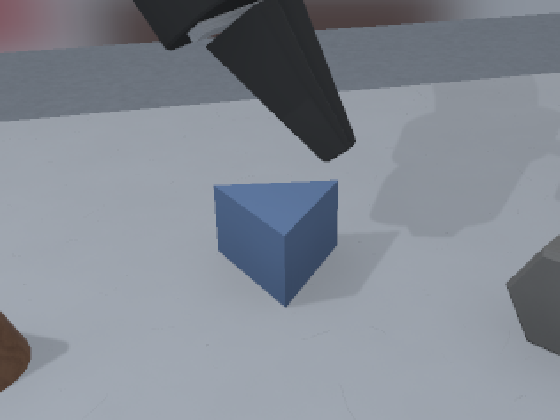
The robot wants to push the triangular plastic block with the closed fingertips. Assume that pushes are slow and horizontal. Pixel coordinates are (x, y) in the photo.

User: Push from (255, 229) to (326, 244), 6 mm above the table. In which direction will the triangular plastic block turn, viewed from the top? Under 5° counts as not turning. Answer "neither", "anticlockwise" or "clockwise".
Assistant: clockwise
